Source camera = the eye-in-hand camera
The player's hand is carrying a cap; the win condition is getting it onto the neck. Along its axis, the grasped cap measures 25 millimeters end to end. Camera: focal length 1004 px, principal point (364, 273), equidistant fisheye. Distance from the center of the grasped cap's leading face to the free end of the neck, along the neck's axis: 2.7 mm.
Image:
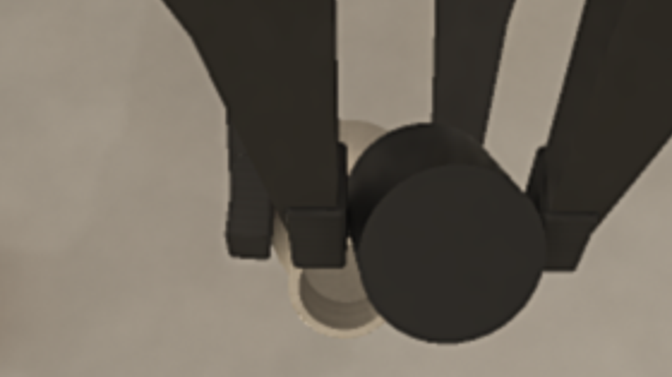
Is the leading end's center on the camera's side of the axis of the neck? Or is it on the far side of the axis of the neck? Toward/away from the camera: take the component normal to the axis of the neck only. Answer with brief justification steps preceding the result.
Leading end at (423, 201), neck at (344, 288)
Gap along the axis ≈ 2.7 mm
Pushed straight on, it lands at (422, 196)
Its miss has a component of 88.4 px towards the camera
Scale that way ≈ 6.25 px/mm
Offset = 88.4 / 6.25 = 14.1 mm
Final answer: Camera's side
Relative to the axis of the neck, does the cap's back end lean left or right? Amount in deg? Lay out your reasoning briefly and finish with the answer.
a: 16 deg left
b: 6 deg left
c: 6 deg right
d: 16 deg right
Leading end at (423, 201)
20 mm back along its center line: (447, 245)
If it were straight, that would be at (431, 243)
The difference has a component of 15.4 px right
At about 7.76 px/mm, that's 15.4 / 7.76 = 2.0 mm
Its back end leans asin(2.0 / 20) = 6° that way, so its leading end points left
Final answer: c
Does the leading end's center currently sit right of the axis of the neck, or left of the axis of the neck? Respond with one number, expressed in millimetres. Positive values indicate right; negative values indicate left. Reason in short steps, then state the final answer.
Leading end at (423, 201), neck at (344, 288)
Gap along the axis ≈ 2.7 mm
Pushed straight on, it lands at (422, 196)
Its miss has a component of 82.6 px right
Scale that way ≈ 6.58 px/mm
Offset = 82.6 / 6.58 = 12.6 mm
Final answer: 12.6
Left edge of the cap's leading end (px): (343, 207)
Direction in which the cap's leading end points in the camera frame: [-0.10, -0.35, 0.93]
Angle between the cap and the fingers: 47 deg
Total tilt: 6 deg
